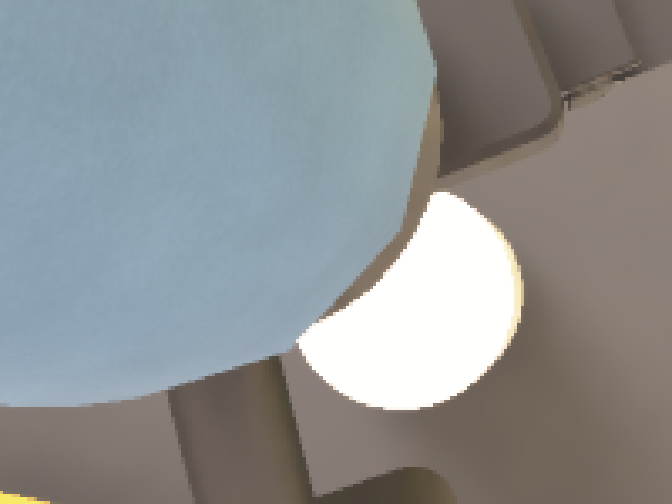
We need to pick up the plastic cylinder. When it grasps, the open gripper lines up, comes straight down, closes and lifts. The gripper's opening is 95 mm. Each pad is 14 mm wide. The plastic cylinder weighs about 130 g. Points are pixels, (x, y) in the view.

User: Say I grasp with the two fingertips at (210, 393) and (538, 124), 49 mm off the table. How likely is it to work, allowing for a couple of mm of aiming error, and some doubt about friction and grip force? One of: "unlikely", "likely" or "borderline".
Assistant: likely
